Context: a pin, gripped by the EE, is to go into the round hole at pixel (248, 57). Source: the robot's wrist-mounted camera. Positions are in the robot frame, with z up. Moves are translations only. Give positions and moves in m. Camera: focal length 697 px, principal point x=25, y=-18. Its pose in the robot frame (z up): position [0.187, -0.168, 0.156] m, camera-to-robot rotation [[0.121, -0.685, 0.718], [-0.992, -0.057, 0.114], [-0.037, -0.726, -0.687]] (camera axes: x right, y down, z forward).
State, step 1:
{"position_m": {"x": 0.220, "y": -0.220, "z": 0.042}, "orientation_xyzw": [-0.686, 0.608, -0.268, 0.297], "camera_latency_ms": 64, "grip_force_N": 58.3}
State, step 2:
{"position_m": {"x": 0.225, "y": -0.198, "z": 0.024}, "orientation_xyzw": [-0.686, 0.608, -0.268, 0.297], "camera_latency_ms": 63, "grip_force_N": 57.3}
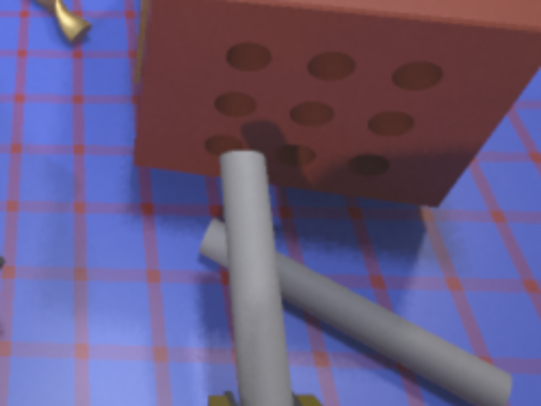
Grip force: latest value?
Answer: 57.3 N
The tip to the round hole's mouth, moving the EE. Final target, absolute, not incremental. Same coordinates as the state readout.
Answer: {"x": 0.240, "y": -0.199, "z": 0.036}
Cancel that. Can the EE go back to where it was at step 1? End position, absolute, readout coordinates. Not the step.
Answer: {"x": 0.220, "y": -0.220, "z": 0.042}
